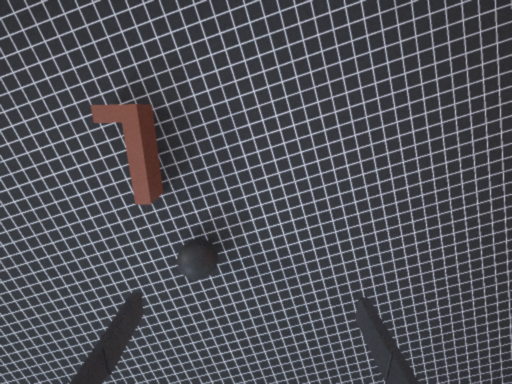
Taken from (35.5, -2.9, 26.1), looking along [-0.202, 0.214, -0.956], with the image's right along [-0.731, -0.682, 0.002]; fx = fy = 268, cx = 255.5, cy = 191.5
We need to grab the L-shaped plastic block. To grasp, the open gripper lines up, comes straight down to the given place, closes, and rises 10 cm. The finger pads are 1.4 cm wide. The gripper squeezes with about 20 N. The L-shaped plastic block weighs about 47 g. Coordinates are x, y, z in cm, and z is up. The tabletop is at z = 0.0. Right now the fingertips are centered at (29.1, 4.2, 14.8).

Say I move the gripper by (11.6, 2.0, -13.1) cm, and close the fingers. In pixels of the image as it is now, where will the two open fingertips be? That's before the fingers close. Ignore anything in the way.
(84, 143) and (204, 147)

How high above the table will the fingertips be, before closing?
1.6 cm

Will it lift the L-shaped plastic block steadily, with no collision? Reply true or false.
true

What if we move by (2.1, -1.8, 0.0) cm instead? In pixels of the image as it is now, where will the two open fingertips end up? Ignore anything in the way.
(128, 254) and (355, 260)

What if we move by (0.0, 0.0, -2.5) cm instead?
(160, 274) and (342, 279)
